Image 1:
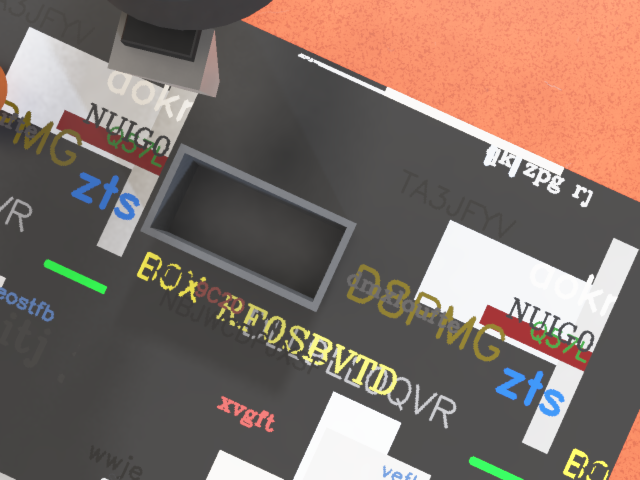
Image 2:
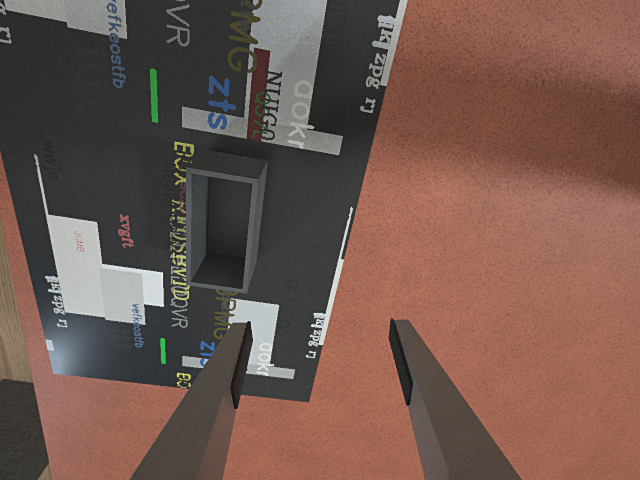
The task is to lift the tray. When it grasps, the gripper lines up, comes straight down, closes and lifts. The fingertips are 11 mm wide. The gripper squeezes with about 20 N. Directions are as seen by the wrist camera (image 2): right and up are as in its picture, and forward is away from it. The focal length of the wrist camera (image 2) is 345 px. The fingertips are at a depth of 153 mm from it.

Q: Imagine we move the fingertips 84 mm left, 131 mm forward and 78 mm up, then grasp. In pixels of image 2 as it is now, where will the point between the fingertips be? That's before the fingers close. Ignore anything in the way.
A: (218, 193)

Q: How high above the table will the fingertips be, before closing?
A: 34 mm

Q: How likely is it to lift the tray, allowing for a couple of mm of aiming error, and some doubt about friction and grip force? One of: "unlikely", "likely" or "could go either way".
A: unlikely
